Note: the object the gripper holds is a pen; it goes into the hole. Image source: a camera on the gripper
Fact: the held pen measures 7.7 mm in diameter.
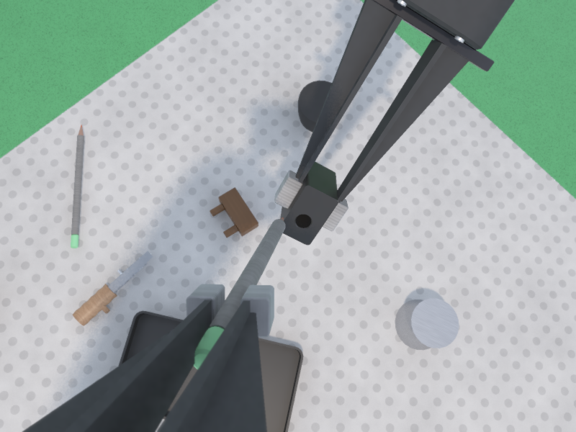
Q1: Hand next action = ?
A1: Swing the pen's rear end 6 degrees to the right and 12 degrees further from the camera, pivoting on its leading end. Shift the pen 12.1 mm to the right and 3.2 mm further from the camera. Then slide it straight in.
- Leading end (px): (282, 218)
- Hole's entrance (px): (303, 221)
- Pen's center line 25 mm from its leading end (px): (275, 231)
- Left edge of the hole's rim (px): (295, 221)
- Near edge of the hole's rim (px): (304, 214)
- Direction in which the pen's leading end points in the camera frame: [0.15, -0.28, 0.95]
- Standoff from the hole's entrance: 3.6 mm
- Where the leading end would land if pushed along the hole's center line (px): (283, 215)
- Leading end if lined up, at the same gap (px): (303, 224)
